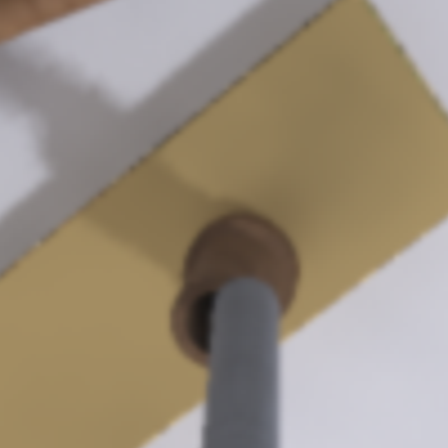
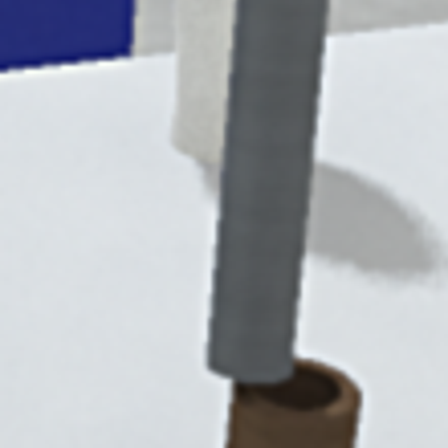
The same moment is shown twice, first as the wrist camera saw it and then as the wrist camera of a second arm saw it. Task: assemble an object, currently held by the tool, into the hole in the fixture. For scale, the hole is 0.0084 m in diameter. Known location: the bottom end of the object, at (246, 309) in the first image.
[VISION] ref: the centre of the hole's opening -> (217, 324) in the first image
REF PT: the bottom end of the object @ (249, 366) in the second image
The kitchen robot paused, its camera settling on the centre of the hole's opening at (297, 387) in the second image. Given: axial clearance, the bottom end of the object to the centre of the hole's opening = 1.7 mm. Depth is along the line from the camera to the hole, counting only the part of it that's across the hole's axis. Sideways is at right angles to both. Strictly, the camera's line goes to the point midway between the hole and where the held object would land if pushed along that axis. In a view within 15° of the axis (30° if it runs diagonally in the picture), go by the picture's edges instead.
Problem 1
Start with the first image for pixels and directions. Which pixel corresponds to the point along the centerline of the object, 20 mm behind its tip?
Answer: (243, 372)
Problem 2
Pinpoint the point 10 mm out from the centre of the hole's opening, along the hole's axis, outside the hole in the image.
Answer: (207, 344)
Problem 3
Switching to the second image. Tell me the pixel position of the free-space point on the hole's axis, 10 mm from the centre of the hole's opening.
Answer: (309, 292)
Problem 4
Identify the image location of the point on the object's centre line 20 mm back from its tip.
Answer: (268, 156)
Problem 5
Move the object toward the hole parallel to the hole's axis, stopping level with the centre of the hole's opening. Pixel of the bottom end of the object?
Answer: (247, 382)
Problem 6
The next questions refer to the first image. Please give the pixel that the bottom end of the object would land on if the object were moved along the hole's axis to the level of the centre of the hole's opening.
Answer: (248, 305)
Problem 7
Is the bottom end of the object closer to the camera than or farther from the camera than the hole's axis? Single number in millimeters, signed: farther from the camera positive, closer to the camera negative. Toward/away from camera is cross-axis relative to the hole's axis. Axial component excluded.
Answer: -3.9
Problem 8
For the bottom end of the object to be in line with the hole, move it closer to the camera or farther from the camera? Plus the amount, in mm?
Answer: 3.9 mm farther
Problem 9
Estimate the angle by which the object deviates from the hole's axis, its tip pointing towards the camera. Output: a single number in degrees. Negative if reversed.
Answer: 4
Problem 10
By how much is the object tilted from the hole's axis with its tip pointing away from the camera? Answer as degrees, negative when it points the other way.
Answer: -4
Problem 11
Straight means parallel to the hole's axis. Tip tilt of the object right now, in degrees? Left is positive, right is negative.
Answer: +7°
